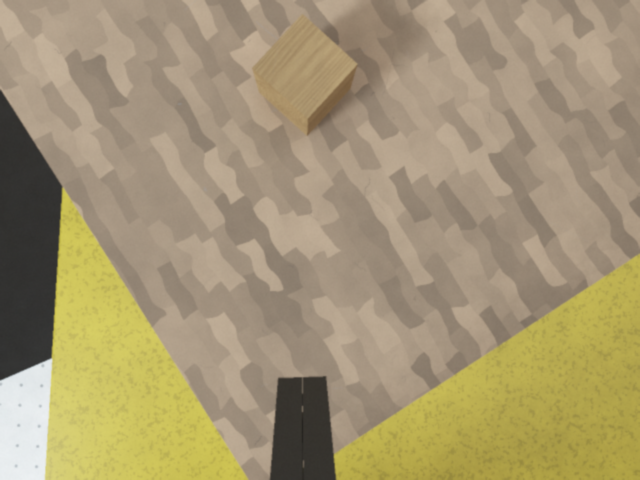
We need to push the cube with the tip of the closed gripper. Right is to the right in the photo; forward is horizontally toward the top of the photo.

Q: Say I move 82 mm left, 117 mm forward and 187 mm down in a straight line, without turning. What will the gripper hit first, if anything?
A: The table
